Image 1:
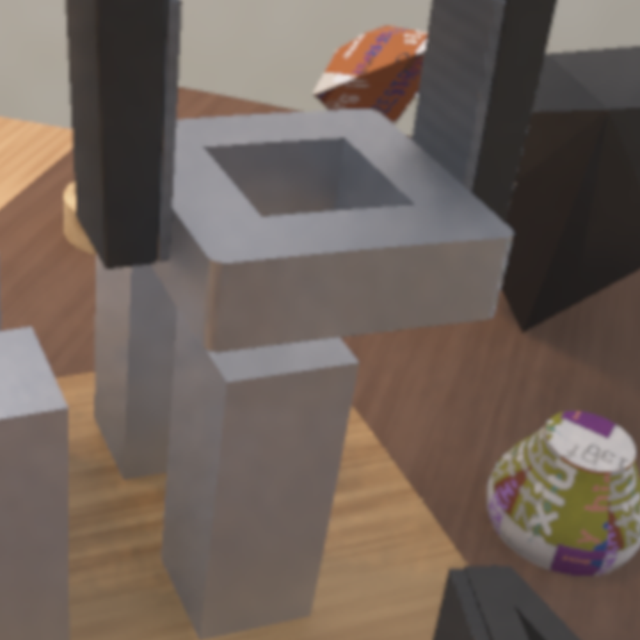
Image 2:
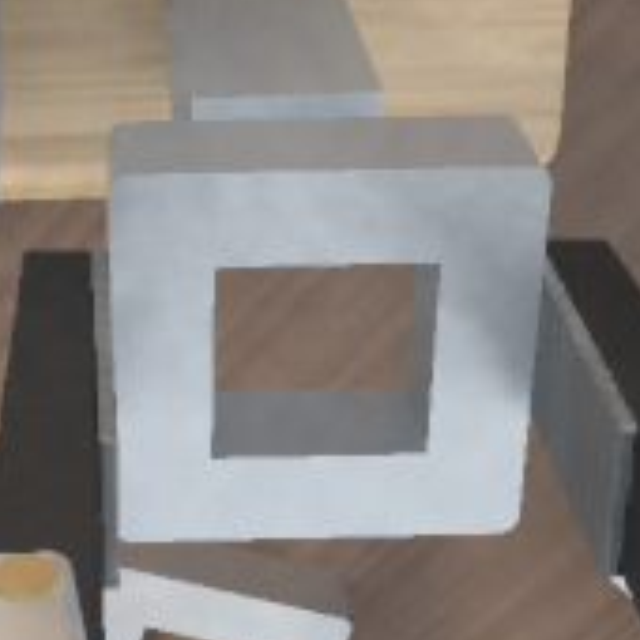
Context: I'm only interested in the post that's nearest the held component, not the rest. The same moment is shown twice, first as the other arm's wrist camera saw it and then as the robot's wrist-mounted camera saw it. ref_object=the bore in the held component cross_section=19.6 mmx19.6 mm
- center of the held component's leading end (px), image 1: (296, 256)
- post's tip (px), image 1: (266, 333)
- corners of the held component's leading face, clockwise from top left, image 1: (111, 203), (364, 181), (499, 320), (205, 356)
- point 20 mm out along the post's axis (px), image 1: (281, 201)
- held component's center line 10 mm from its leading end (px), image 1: (305, 184)
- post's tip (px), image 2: (286, 182)
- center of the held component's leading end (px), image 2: (307, 299)
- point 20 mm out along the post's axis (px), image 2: (311, 277)
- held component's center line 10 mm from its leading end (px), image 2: (321, 354)
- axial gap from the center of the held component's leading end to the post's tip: 14.9 mm
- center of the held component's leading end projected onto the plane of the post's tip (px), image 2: (289, 228)
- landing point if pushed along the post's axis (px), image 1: (284, 353)
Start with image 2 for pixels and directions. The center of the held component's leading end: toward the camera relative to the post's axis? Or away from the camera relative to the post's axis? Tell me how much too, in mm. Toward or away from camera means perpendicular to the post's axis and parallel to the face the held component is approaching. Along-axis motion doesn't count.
away, 5.2 mm
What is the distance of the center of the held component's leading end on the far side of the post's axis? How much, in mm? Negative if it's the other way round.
5.2
